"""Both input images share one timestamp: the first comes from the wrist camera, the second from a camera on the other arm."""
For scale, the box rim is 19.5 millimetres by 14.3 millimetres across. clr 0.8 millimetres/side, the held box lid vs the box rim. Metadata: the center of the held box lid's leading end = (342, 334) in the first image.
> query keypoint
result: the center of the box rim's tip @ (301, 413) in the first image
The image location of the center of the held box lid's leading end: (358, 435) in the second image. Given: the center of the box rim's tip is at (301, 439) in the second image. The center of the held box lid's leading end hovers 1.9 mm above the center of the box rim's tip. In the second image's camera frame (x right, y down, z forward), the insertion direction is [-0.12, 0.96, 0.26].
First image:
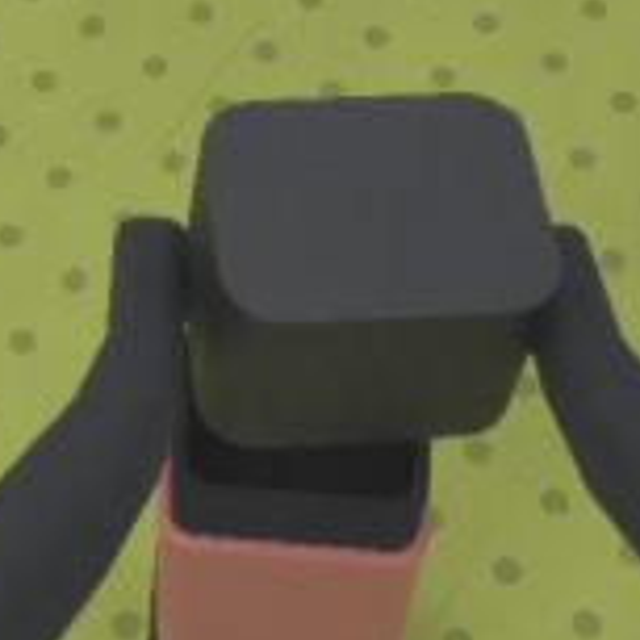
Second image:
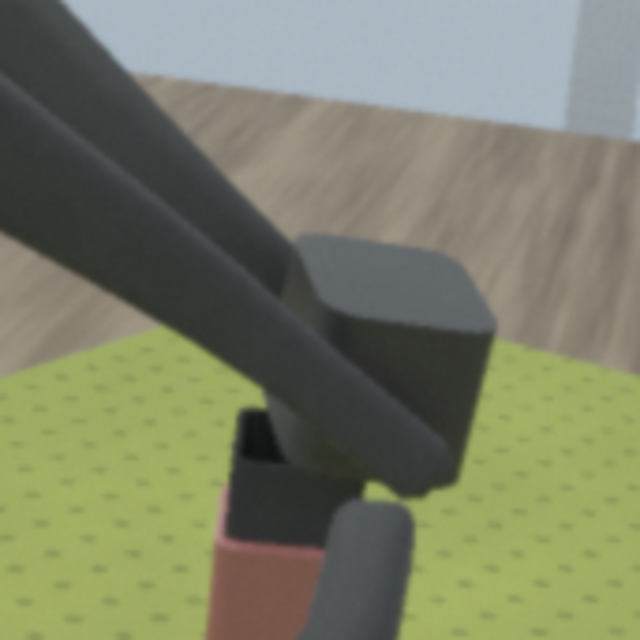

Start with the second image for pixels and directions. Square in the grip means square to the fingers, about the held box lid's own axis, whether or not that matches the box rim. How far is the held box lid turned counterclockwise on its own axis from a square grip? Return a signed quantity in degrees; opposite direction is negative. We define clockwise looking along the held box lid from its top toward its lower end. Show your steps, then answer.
Across its lower end, its midline runs from (271, 425) to (443, 446)
Square in the fingers, that would run from (270, 420) to (444, 451)
So it's rolled about 7° counterclockwise
Final answer: 7
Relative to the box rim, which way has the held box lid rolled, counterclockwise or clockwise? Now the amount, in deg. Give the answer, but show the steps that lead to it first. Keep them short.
Across its lower end, its midline runs from (271, 425) to (443, 446)
Matched to the box rim, that would run from (270, 418) to (445, 453)
So it's rolled about 11° counterclockwise
Final answer: 11° counterclockwise
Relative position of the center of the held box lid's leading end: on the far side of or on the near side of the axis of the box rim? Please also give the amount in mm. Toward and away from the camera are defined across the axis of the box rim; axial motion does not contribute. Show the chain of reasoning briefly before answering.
The second image: lower end at (358, 435), box rim at (301, 439)
The first image: lower end at (342, 334), box rim at (301, 413)
Let g be the gap along the axis, d the offset away from the second image's camera, and s the offset to the right in the second image
s ≈ 6.0 mm
In the second image it looks 0.9 mm out along the axis: 0.95 g + 0.32 d = 0.9
In the first image it looks 2.3 mm across the axis (right is positive): -1.0 d - 0.04 s = 2.3
Solving: g = 1.8 mm, d = -2.5 mm
Final answer: 2.5 mm to the near side
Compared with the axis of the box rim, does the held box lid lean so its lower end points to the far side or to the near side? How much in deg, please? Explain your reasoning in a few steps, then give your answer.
Lower end at (358, 435)
10 mm back along its center line: (378, 349)
If it were straight, that would be at (367, 345)
The difference has a component of 1.9 px to the near side
At about 2.71 px/mm, that's 1.9 / 2.71 = 0.7 mm
Its top leans asin(0.7 / 10) = 4° that way, so its lower end points to the far side
Final answer: 4° to the far side
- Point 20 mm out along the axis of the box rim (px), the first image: (316, 296)
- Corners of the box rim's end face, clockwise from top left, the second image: (238, 404), (367, 417), (368, 475), (229, 463)
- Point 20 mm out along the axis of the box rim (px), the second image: (319, 259)
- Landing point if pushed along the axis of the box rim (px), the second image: (356, 452)
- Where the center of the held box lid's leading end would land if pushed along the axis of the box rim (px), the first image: (340, 345)
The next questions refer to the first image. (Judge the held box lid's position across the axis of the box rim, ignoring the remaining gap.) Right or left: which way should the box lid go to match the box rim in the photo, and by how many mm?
Left, 2.2 mm
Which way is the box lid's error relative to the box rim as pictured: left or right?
Right
